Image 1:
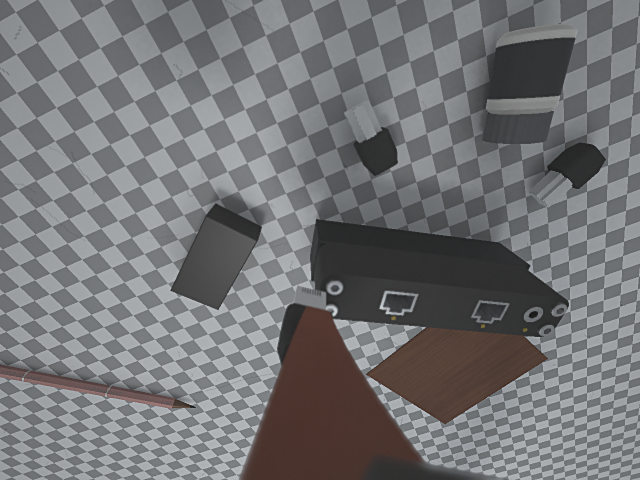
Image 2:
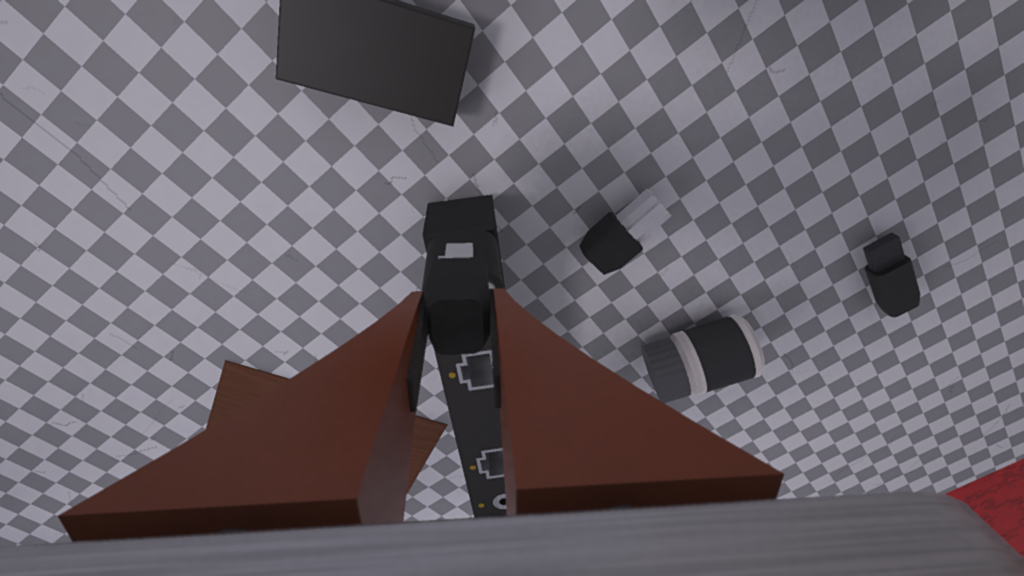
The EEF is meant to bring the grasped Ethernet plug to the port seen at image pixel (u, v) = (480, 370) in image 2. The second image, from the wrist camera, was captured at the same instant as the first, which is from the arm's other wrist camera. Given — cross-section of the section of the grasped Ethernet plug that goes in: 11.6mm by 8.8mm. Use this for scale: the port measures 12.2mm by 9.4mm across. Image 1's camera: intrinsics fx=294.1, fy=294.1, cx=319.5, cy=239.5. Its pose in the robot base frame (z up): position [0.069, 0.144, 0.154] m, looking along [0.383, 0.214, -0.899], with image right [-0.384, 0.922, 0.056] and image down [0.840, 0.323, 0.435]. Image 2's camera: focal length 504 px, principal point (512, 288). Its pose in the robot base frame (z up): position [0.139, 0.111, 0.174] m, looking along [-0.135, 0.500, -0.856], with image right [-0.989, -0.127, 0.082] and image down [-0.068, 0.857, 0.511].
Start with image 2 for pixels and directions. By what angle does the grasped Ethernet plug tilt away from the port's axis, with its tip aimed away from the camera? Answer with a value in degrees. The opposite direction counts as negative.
4.4

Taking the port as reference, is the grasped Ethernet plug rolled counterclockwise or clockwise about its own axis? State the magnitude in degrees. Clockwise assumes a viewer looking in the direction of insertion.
6.5 deg clockwise

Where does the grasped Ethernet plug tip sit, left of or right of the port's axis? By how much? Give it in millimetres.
5 mm left

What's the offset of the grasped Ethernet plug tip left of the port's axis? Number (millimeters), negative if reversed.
5

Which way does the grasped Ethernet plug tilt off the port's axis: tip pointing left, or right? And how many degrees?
0.7 deg right

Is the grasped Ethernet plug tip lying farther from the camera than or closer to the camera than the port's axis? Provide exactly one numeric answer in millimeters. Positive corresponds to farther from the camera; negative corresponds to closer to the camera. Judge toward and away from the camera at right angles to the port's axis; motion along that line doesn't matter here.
-37

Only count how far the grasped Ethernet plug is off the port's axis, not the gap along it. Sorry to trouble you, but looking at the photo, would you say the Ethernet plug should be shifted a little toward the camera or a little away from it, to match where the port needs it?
away
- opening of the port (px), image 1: (398, 301)
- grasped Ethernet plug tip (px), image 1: (309, 295)
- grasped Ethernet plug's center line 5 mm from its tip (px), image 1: (308, 302)
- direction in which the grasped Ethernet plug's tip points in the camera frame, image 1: [0.02, -0.43, 0.90]
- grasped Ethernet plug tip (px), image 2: (460, 263)
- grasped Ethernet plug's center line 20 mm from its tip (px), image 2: (458, 299)
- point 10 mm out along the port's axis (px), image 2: (481, 393)
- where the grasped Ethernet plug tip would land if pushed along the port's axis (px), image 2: (460, 260)
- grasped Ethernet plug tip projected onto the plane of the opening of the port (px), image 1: (309, 292)

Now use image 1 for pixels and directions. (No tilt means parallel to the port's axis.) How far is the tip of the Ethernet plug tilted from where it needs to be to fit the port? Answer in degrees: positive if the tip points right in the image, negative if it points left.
+4.1°

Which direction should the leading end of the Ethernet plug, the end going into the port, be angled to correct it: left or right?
left
